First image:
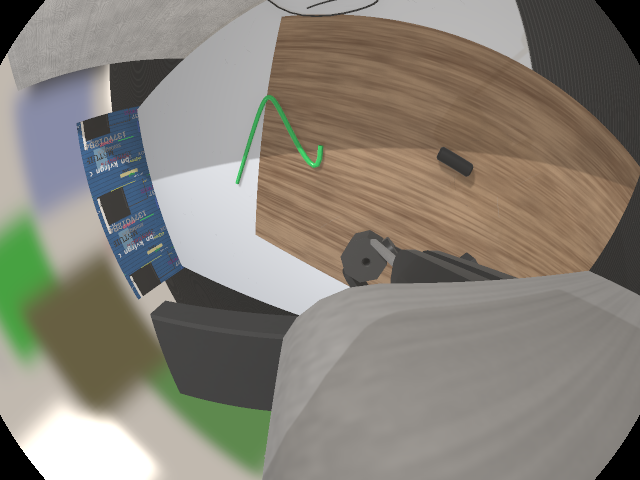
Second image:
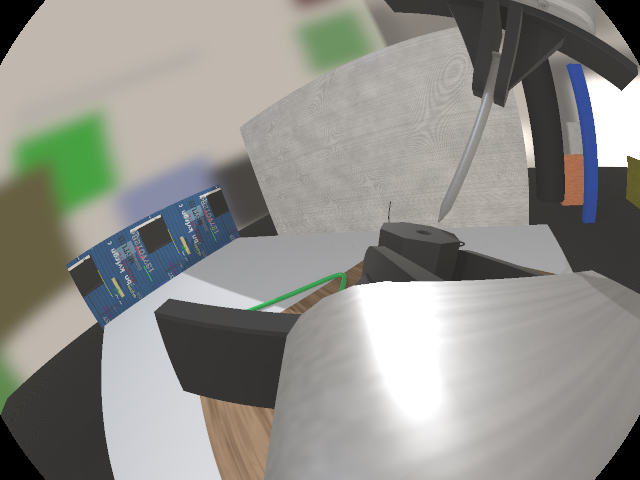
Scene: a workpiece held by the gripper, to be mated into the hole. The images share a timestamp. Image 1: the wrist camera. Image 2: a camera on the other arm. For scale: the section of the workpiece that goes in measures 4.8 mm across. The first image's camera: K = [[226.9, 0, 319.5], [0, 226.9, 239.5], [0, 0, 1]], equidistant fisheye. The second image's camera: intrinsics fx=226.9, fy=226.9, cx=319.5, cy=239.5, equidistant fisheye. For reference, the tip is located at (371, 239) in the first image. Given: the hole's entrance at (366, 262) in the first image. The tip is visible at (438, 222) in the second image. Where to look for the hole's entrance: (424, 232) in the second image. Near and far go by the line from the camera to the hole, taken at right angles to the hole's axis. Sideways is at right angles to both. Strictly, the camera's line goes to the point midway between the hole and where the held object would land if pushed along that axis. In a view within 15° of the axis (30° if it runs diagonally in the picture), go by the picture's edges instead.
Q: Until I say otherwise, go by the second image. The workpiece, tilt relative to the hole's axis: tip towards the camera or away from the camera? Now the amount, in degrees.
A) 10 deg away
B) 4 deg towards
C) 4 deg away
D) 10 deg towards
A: C
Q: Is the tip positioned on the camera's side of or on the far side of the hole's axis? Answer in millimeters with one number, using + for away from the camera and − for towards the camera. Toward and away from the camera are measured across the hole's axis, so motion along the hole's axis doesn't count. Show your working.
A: The second image: tip at (438, 222), hole at (424, 232)
The first image: tip at (371, 239), hole at (366, 262)
Let g be the gap along the axis, d the offset away from the second image's camera, and s the offset to the right in the second image
s ≈ 5.0 mm
In the second image it looks 5.4 mm out along the axis: 0.98 g + 0.2 d - 0.01 s = 5.4
In the first image it looks -14.7 mm out along the axis: 0.31 g - 0.89 d - 0.33 s = -14.7
Solving: g = 2.4 mm, d = 15.5 mm
Answer: 15.5
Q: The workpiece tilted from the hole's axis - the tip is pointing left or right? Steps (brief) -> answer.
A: Tip at (438, 222)
50 mm back along its center line: (482, 115)
If it were straight, that would be at (447, 107)
The difference has a component of 35.2 px right
At about 2.31 px/mm, that's 35.2 / 2.31 = 15.2 mm
Its tail end leans asin(15.2 / 50) = 18° that way, so its tip points left
Answer: Left
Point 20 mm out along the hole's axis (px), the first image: (363, 272)
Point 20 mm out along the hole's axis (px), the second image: (431, 178)
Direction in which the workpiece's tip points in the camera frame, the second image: [-0.29, 0.84, 0.46]
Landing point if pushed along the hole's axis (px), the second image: (437, 227)
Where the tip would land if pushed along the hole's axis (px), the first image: (371, 239)
